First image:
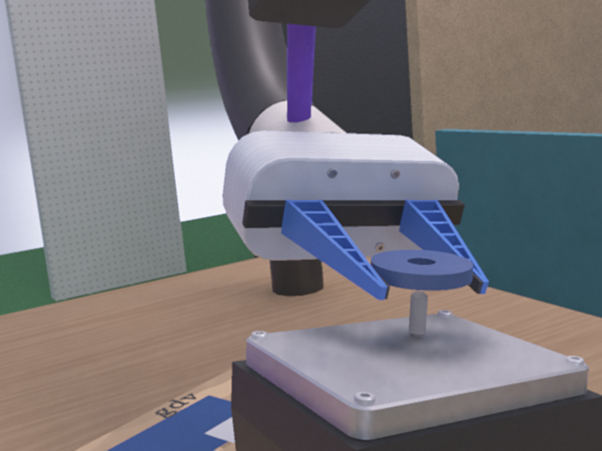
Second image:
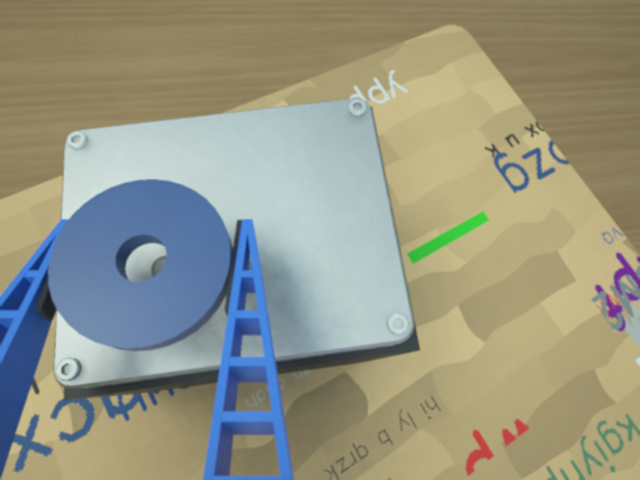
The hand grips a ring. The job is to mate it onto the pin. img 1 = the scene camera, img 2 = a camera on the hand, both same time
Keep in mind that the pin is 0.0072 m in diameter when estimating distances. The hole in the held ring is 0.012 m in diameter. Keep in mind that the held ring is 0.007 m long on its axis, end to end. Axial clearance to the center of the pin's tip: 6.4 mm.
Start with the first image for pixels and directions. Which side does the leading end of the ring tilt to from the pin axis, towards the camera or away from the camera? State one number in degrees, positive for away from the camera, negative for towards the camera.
4
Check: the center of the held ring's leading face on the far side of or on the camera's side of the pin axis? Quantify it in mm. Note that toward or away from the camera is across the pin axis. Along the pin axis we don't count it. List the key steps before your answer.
The first image: leading end at (420, 276), pin at (419, 292)
The second image: leading end at (149, 265), pin at (162, 267)
Let g be the gap along the axis, d the offset away from the first image's camera, and s the offset to the right in the first image
s ≈ 0.1 mm
In the first image it looks 6.5 mm out along the axis: 0.98 g + 0.21 d = 6.5
In the second image it looks 1.4 mm across the axis (down is positive): 1.0 d + 0.03 s = 1.4
Solving: g = 6.3 mm, d = 1.4 mm
Answer: Far side, 1.4 mm
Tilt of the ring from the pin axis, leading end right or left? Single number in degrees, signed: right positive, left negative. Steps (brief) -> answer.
Leading end at (420, 276)
10 mm back along its center line: (421, 253)
If it were straight, that would be at (422, 253)
The difference has a component of 0.2 px left
At about 2.42 px/mm, that's 0.2 / 2.42 = 0.1 mm
Its tail end leans asin(0.1 / 10) = 1° that way, so its leading end points right
Answer: 1
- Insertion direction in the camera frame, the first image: [-0.04, 0.99, 0.13]
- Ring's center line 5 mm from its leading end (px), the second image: (143, 259)
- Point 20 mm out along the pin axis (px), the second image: (131, 245)
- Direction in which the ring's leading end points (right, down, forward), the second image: [-0.04, 0.35, 0.94]
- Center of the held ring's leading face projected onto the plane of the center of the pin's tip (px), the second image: (158, 271)
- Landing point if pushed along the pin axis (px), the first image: (419, 291)
